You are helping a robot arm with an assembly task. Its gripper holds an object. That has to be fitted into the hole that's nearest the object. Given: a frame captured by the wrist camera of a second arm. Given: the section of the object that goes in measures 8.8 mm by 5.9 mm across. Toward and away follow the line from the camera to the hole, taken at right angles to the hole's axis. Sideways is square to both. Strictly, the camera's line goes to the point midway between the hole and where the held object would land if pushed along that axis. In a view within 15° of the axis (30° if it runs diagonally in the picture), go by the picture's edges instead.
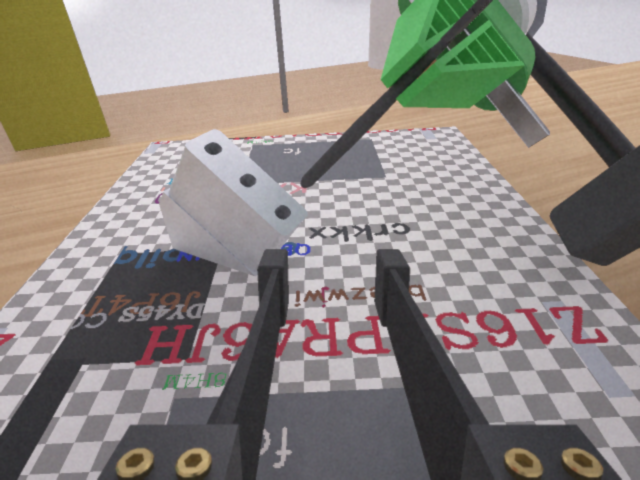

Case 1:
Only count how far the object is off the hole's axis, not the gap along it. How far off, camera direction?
2 mm too close to the camera.
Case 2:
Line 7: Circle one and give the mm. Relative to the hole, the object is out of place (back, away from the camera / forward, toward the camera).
Forward, toward the camera, 2 mm
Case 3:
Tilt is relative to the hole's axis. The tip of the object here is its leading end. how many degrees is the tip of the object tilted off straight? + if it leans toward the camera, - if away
-4.0°
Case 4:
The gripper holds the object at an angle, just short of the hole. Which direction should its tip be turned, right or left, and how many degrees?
Right, 5.9 degrees
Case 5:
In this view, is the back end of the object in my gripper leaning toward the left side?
No
